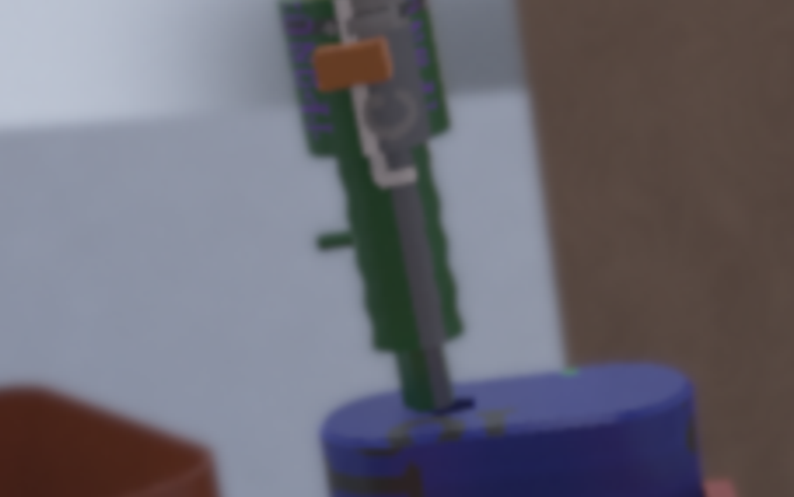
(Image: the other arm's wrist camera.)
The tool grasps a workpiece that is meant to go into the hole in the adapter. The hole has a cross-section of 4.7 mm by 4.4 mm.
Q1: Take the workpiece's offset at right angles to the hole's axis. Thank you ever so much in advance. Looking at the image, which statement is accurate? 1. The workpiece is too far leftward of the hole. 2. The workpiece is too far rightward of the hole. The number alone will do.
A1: 1

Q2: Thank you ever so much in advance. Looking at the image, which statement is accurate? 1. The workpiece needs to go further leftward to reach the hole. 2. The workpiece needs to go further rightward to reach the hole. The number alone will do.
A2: 2

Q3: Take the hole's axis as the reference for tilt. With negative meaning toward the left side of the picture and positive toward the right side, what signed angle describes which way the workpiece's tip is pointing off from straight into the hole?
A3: +3.1°

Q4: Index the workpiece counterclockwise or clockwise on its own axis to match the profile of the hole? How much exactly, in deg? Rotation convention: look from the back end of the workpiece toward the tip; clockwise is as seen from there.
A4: Can't tell exactly from this view: somewhere between 6.0° clockwise and 25.0° counterclockwise. I'd look again from closer, or from another side.

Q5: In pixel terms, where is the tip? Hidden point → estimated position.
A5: (431, 403)

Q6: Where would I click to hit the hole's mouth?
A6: (449, 405)

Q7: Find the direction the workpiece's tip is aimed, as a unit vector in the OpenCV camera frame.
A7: [0.18, 0.94, 0.28]

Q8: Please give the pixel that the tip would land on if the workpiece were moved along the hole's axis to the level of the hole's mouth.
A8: (431, 406)
